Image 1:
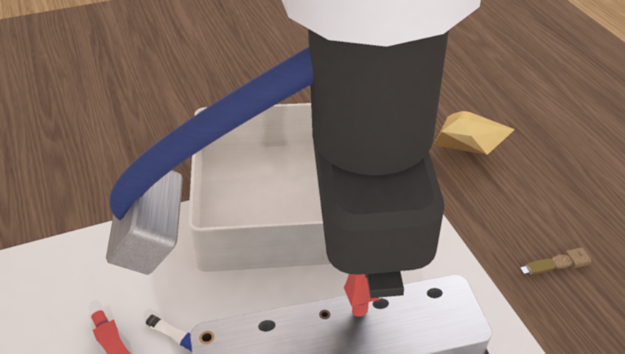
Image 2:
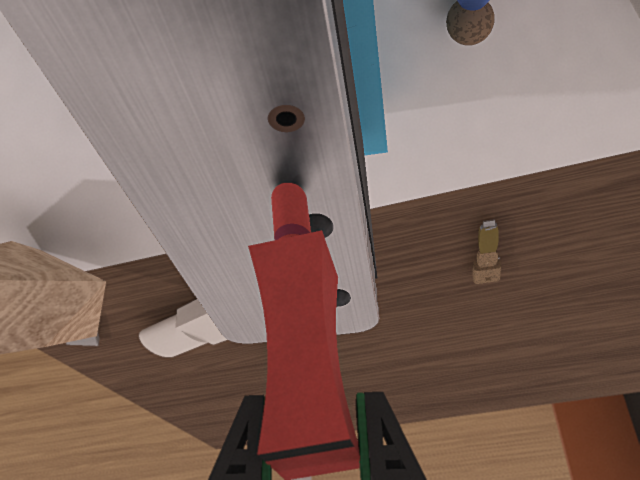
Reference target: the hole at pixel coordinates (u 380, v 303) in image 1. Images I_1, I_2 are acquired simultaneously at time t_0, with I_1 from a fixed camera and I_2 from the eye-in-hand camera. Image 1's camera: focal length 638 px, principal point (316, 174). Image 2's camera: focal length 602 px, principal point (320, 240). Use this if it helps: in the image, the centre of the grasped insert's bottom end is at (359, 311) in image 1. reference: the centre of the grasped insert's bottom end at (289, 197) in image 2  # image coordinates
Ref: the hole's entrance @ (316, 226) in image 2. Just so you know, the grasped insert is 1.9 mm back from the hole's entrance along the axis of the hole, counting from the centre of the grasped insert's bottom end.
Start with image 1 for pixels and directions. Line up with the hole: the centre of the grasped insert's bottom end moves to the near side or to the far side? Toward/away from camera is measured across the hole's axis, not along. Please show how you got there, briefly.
Image 1: leading end at (359, 311), hole at (380, 303)
Image 2: leading end at (289, 197), hole at (316, 226)
Let g be the gap along the axis, d the offset away from image 1's camera, and s the offset to the right in image 1
s ≈ -11.7 mm
In image 1 it looks -6.9 mm out along the axis: 0.57 g + 0.82 d + 0.02 s = -6.9
In image 2 it looks -6.6 mm out along the axis: 0.81 g + 0.17 d + 0.56 s = -6.6
Solving: g = 1.9 mm, d = -9.5 mm
So: Far side
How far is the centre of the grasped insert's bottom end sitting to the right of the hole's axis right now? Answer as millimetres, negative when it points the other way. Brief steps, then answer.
Leading end at (359, 311), hole at (380, 303)
Gap along the axis ≈ 1.9 mm
Pushed straight in, it lands at (359, 313)
Its miss has a component of 19.3 px left
Scale that way ≈ 1.65 px/mm
Offset = 19.3 / 1.65 = 11.7 mm
So: -11.7
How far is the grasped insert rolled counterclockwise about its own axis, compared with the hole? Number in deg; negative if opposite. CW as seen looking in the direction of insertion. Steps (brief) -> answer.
Across its leading end, its midline runs from (352, 313) to (367, 309)
Matched to the hole, that would run from (352, 312) to (367, 309)
So it's rolled about 2° counterclockwise
So: 2
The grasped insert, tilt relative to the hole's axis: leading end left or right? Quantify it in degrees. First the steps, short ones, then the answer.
Leading end at (359, 311)
30 mm back along its center line: (362, 278)
If it were straight, that would be at (363, 281)
The difference has a component of 1.8 px left
At about 1.76 px/mm, that's 1.8 / 1.76 = 1.0 mm
Its back end leans asin(1.0 / 30) = 2° that way, so its leading end points right
So: 2° right
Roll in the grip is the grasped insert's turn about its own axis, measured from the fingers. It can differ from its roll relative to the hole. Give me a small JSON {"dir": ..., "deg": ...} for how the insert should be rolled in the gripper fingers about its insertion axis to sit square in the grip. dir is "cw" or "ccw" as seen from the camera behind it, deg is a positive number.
{"dir": "cw", "deg": 11}
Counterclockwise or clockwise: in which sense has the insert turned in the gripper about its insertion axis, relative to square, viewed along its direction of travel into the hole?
Counterclockwise
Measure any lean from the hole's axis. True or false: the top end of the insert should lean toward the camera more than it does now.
True
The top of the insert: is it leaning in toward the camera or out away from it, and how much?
Out away from the camera, 4 degrees
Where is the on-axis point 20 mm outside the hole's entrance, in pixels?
(384, 284)
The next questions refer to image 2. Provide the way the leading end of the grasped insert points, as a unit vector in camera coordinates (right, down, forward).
[-0.11, -0.81, 0.58]
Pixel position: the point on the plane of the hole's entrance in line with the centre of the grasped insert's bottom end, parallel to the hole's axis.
(288, 190)
